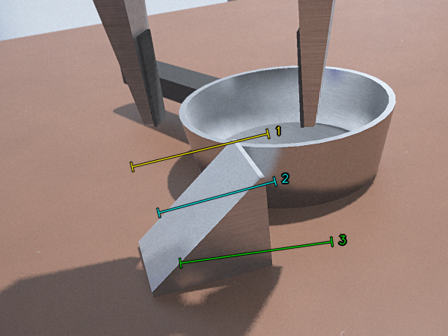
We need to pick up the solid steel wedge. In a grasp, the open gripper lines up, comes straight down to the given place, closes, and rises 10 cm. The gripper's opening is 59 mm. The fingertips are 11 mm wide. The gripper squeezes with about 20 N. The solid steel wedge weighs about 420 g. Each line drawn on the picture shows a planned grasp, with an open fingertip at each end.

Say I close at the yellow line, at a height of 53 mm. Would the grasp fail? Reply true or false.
true
